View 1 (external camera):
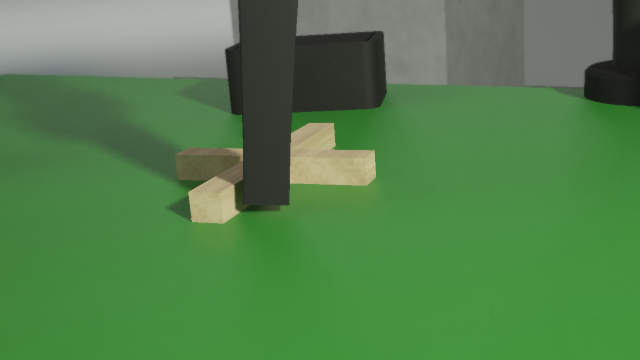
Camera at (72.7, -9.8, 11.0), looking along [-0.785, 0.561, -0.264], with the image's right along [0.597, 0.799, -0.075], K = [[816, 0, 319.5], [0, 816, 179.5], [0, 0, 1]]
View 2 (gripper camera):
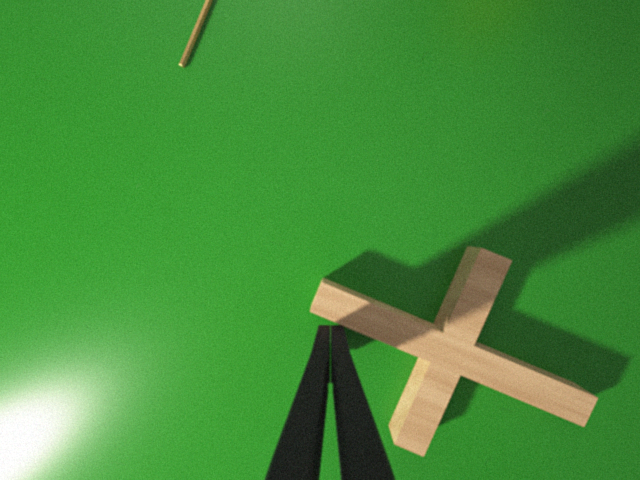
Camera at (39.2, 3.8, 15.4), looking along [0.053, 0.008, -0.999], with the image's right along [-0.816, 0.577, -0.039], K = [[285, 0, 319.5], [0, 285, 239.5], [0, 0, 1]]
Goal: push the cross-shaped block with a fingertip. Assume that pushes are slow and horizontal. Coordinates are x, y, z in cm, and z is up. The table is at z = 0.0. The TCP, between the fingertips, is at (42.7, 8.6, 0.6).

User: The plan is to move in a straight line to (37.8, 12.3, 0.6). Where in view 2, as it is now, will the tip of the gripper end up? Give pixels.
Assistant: (448, 348)

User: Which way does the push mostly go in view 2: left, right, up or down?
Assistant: right

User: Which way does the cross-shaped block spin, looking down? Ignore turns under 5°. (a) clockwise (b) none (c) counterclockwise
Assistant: b
